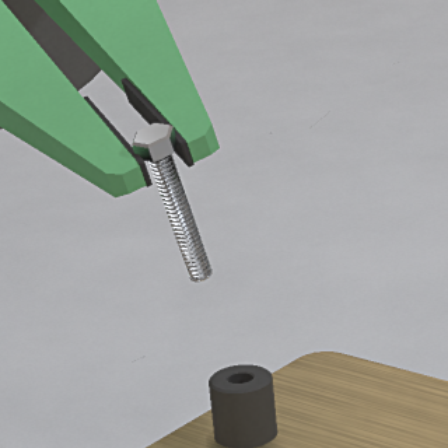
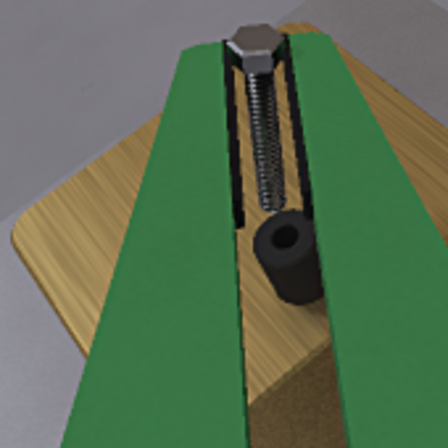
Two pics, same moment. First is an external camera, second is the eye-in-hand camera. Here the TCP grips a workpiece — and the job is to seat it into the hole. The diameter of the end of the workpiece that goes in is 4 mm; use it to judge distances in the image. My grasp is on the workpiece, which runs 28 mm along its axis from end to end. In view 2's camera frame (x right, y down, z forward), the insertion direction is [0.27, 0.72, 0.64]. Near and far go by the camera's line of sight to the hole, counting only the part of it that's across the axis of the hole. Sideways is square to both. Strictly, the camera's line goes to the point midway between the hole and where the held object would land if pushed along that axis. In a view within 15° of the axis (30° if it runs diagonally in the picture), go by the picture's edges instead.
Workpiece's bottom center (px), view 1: (201, 275)
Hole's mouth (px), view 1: (240, 377)
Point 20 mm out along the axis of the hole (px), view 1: (229, 265)
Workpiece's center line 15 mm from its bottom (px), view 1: (175, 200)
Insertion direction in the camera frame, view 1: [0.14, 0.89, 0.43]
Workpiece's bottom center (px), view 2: (272, 203)
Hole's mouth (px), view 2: (285, 236)
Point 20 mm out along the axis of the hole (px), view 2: (242, 153)
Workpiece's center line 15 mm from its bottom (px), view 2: (263, 118)
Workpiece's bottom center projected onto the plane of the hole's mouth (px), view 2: (307, 270)
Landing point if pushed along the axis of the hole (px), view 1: (210, 365)
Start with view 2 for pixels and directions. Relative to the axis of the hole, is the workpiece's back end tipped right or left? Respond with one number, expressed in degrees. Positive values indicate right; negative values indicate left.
+15
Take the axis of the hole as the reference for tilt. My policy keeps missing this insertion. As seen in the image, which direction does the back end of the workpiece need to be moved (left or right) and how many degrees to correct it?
Left, 15 degrees
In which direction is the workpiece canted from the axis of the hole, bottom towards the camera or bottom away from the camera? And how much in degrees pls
3° towards
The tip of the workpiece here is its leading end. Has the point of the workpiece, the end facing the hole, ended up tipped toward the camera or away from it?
Toward the camera
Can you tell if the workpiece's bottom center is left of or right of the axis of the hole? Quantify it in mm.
0.6 mm right
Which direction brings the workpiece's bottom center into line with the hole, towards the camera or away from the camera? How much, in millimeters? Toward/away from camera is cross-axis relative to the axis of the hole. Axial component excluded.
7.6 mm away
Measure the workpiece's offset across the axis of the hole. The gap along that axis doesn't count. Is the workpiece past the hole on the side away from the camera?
No
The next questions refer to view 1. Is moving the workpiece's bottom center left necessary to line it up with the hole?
No
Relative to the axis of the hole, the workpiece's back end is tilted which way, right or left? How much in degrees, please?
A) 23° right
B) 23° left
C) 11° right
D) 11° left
D
